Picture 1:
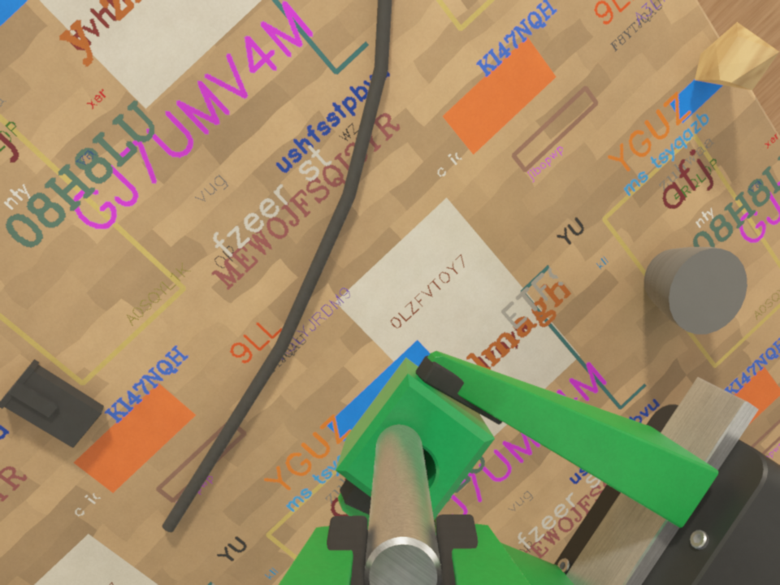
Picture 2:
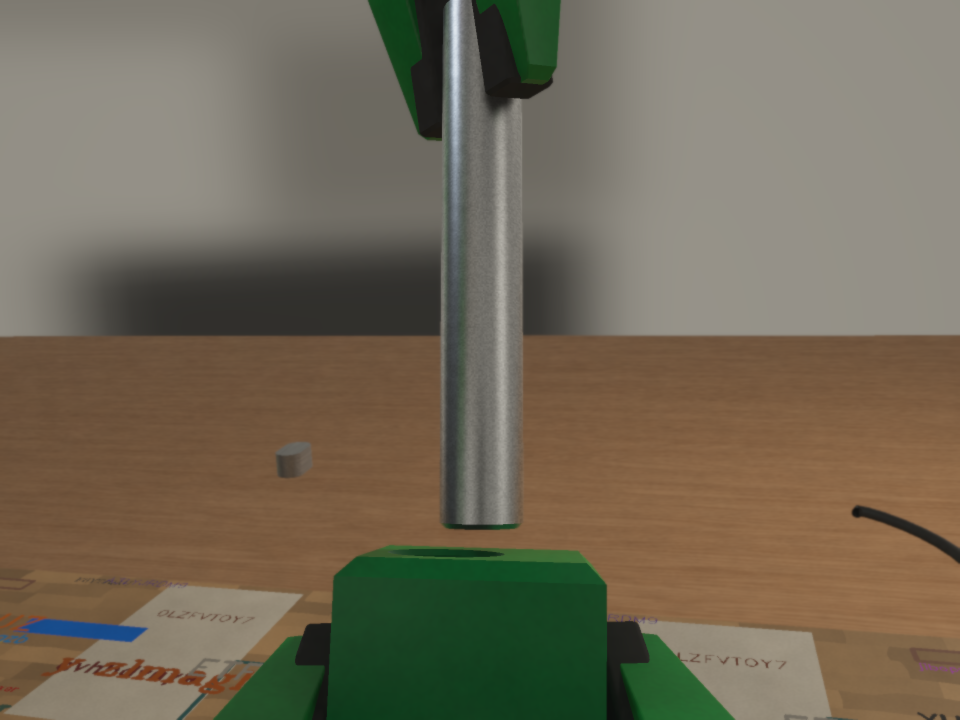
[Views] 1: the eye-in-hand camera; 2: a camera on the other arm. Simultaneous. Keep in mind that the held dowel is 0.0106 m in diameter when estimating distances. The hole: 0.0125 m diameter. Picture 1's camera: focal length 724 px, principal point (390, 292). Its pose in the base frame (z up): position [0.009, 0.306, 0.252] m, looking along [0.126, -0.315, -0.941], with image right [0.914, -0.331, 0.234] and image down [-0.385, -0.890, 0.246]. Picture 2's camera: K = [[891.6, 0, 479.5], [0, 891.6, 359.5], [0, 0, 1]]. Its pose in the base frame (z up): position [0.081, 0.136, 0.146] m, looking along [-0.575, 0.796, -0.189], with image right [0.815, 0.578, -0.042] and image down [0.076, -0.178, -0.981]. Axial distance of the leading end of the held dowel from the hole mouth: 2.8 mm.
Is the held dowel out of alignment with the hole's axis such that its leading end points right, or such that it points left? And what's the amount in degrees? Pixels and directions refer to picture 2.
1 degree right
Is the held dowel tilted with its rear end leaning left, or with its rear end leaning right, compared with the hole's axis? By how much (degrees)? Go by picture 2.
1 degree left
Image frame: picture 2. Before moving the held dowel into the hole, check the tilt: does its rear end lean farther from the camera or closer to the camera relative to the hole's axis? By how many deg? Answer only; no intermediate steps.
1 degree closer
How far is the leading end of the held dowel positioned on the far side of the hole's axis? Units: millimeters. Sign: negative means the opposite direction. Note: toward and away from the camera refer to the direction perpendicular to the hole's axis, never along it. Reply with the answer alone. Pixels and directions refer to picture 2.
5.5
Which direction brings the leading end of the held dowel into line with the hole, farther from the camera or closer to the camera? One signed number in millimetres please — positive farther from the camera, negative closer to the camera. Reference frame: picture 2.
-5.5
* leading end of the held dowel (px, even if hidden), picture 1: (399, 446)
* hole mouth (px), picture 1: (409, 471)
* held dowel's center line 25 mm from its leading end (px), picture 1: (400, 479)
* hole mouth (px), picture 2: (446, 552)
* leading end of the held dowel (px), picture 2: (481, 527)
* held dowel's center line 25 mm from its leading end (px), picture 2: (481, 330)
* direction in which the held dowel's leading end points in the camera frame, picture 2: [0.00, 0.99, -0.13]
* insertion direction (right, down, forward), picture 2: [-0.02, 0.99, -0.15]
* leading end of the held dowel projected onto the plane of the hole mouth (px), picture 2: (480, 550)
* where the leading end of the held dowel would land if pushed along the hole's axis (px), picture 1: (399, 443)
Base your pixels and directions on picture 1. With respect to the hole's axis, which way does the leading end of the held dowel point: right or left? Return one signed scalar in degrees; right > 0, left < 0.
0
